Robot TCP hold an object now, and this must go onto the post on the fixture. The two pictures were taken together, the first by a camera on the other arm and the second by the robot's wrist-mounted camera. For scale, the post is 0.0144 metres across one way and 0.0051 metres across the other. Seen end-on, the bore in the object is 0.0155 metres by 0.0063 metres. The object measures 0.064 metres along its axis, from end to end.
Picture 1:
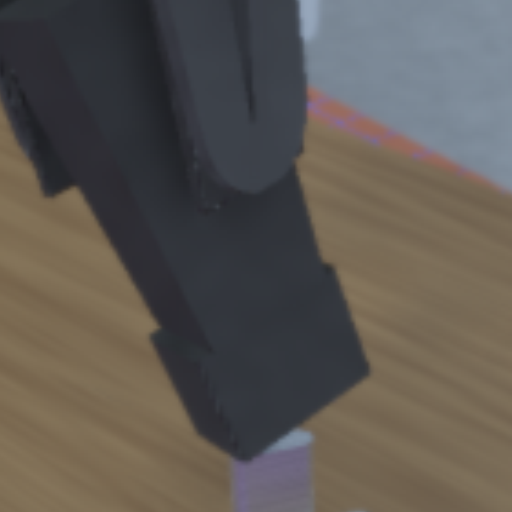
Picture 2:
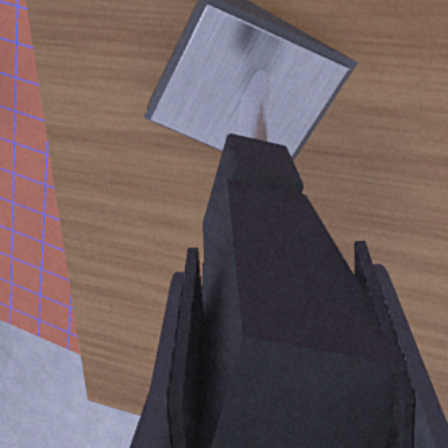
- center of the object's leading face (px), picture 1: [282, 404]
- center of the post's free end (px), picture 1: [270, 444]
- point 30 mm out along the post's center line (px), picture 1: [262, 258]
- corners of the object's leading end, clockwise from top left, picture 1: [194, 433], [316, 348], [375, 373], [244, 466]
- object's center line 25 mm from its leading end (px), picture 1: [222, 262]
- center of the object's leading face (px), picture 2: [244, 186]
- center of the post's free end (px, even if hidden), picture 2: [249, 161]
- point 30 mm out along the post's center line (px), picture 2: [241, 262]
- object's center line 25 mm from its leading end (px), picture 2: [258, 248]
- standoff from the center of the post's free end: 6.4 mm
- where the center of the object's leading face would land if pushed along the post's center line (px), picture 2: [246, 167]
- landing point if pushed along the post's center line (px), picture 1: [284, 440]
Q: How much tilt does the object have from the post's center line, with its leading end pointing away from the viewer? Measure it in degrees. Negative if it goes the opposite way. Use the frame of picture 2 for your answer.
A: 17
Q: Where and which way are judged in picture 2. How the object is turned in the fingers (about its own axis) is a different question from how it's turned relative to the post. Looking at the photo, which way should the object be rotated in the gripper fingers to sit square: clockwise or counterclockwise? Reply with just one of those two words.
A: counterclockwise
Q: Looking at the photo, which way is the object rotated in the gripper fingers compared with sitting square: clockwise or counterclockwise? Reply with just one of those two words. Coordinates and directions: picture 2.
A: clockwise
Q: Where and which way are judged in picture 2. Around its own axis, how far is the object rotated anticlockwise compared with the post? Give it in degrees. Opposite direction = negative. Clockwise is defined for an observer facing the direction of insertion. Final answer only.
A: 9
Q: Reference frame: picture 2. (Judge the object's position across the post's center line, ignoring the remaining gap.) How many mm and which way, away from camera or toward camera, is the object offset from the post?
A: 2.4 mm away from the camera.
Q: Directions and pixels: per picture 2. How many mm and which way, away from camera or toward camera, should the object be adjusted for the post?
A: 2.4 mm toward the camera.
